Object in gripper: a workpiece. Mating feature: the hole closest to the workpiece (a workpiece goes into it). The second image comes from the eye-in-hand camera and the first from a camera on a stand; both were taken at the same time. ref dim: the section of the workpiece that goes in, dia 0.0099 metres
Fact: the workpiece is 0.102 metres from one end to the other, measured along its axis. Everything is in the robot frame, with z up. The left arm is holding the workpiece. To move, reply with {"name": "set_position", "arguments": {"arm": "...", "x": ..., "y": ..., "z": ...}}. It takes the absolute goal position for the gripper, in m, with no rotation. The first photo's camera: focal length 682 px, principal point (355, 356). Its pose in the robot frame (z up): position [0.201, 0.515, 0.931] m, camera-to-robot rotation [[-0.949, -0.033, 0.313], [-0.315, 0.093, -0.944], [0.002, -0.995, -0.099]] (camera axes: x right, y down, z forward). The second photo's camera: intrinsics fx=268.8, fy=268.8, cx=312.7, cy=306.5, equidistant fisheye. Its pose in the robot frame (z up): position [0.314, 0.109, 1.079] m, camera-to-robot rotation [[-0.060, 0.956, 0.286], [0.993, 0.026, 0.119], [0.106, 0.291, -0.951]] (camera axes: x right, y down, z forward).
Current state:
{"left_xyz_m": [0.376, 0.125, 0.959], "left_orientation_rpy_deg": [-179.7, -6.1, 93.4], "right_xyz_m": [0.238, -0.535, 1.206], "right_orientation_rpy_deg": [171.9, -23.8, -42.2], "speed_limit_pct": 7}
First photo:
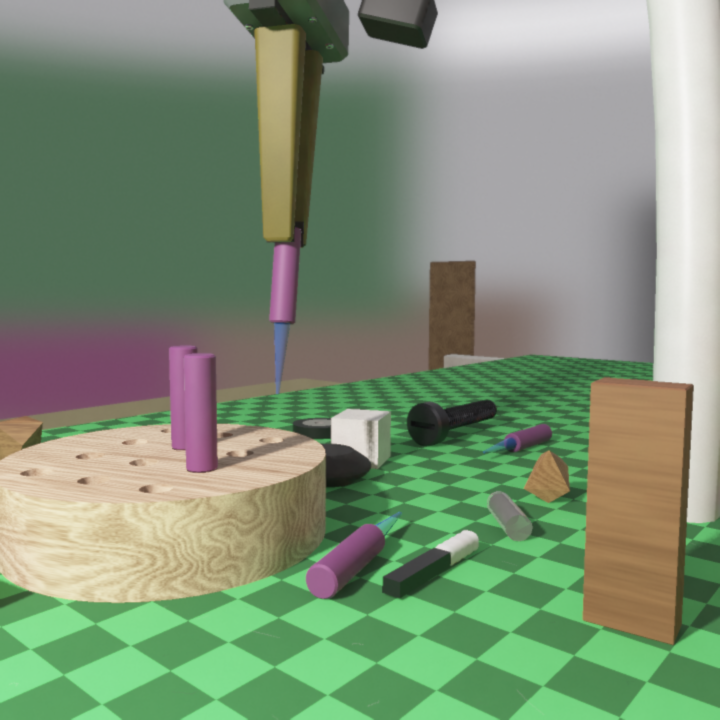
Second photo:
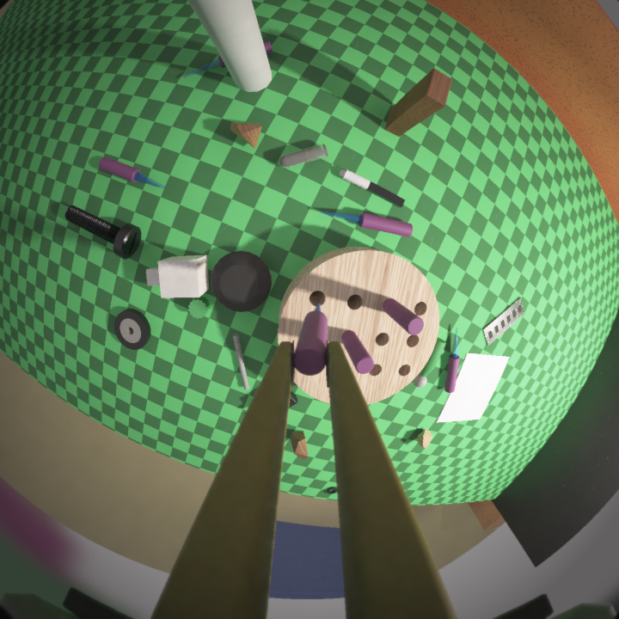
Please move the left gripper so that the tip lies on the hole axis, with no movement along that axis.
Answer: {"name": "set_position", "arguments": {"arm": "left", "x": 0.379, "y": 0.128, "z": 0.959}}
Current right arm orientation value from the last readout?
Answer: [171.9, -23.8, -42.2]
